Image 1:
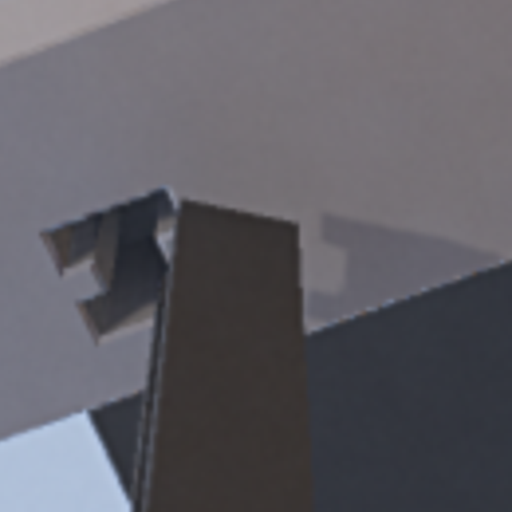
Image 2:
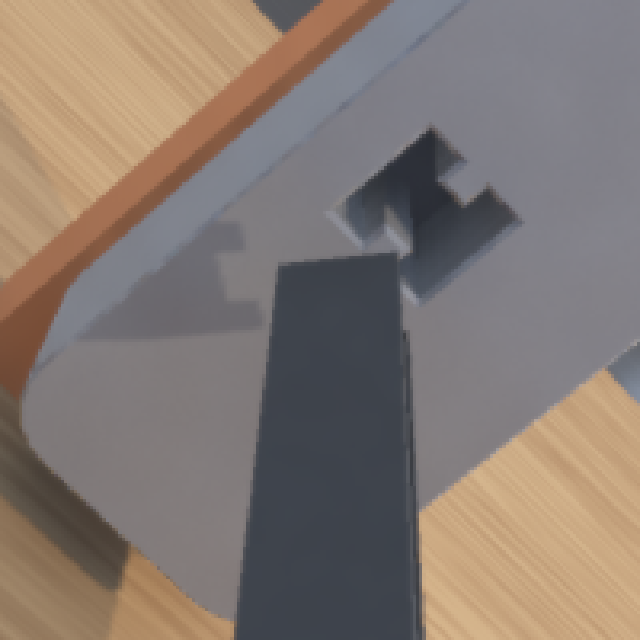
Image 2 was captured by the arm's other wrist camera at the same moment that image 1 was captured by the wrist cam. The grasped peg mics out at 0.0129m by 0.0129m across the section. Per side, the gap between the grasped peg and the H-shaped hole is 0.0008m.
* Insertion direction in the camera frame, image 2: [0.00, -0.31, 0.95]

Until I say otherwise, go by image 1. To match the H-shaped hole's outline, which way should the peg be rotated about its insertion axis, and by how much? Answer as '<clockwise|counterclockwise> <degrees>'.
counterclockwise 35

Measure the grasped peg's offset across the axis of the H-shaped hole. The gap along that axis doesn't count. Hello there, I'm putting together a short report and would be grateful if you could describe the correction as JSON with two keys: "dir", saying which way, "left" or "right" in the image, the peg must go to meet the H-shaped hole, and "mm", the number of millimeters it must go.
{"dir": "left", "mm": 10.3}

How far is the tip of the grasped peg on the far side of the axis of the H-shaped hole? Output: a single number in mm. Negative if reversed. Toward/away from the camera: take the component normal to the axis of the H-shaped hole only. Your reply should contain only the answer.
-5.7
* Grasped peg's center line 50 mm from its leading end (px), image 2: (337, 589)
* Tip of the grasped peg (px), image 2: (345, 311)
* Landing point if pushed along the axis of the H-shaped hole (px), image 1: (227, 230)
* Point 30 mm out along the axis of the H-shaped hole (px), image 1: (109, 416)
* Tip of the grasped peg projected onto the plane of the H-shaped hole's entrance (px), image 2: (347, 282)
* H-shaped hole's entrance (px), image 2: (424, 217)
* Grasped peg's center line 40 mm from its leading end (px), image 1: (217, 474)

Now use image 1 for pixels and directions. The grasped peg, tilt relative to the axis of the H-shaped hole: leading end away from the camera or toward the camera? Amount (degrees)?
Away, 2 degrees

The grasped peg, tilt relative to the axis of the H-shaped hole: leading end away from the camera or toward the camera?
Away
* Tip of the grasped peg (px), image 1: (226, 263)
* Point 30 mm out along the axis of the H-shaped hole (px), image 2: (431, 332)
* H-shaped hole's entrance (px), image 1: (131, 266)

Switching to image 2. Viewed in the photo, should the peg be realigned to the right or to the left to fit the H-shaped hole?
Right

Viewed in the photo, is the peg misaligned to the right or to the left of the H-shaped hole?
Left
